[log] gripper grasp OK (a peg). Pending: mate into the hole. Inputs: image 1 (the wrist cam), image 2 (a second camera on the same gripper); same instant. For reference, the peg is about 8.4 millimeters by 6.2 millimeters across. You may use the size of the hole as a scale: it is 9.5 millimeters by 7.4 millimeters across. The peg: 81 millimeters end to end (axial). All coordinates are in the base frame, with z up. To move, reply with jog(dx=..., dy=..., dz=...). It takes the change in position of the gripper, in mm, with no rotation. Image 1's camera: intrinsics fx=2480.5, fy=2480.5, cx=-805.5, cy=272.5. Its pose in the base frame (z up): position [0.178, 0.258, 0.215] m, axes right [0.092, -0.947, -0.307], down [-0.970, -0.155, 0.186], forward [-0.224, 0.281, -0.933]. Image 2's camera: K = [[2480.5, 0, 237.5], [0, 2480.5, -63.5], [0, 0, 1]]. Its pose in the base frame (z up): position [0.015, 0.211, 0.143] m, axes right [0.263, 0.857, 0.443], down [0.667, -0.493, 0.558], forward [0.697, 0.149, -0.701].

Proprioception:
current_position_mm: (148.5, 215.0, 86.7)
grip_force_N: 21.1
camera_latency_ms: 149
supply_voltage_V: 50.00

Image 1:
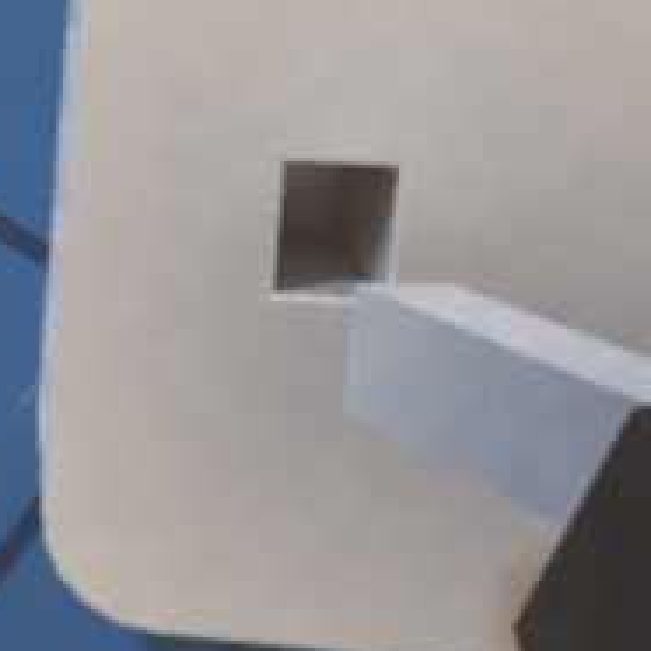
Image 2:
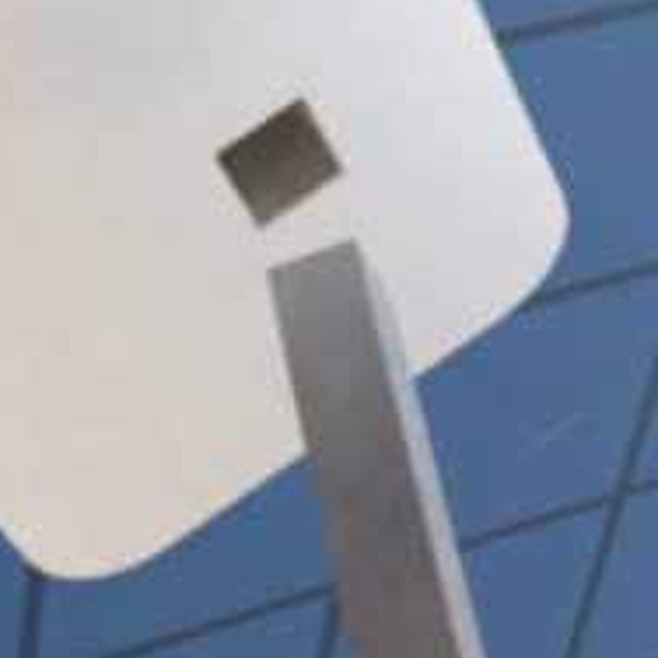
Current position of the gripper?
(148.5, 215.0, 86.7)
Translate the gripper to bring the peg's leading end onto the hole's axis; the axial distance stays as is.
jog(dx=4.6, dy=2.8, dz=0.0)
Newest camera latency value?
149 ms
